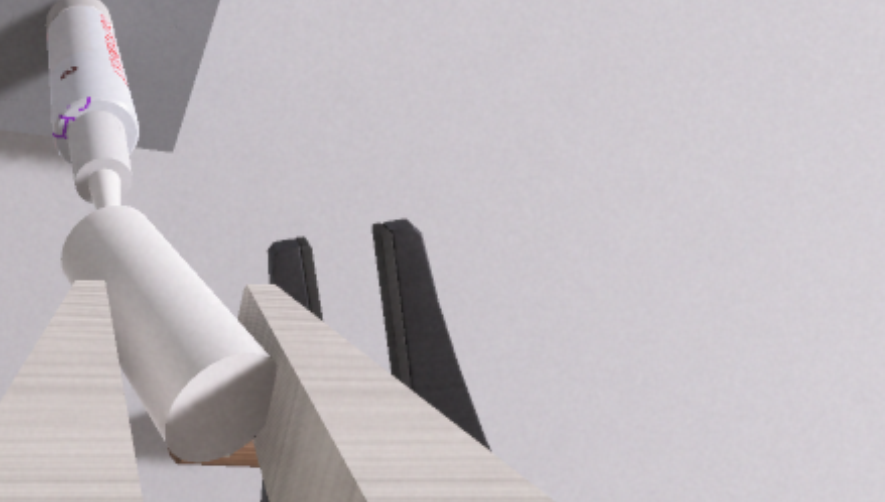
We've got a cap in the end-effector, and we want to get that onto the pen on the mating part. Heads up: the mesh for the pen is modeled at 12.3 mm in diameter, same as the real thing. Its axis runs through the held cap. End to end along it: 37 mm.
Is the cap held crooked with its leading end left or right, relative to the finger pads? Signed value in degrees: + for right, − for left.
-19
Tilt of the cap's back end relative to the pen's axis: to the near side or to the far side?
near side
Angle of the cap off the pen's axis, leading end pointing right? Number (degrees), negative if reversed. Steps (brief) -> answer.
Leading end at x=106, y=248
30 mm back along its center line: x=197, y=370
If it were straight, that would be at x=129, y=400
The difference has a component of 71.7 px right
At about 7.59 px/mm, that's 71.7 / 7.59 = 9.4 mm
Its back end leans asin(9.4 / 30) = 18° that way, so its leading end points left
So: -18
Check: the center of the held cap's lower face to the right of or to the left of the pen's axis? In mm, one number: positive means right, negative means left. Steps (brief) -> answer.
Leading end at x=106, y=248, pen at x=109, y=219
Gap along the axis ≈ 6.3 mm
Pushed straight on, it lands at x=103, y=224
Its miss has a component of 6.9 px left
Scale that way ≈ 5.65 px/mm
Offset = 6.9 / 5.65 = 1.2 mm
So: -1.2
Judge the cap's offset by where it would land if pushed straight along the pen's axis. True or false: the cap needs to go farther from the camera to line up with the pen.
False
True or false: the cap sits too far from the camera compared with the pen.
True
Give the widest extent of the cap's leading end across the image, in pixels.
99 px
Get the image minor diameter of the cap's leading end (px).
75 px
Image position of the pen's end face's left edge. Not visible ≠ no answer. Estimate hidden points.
x=99, y=220
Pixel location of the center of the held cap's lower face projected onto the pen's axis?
x=113, y=242
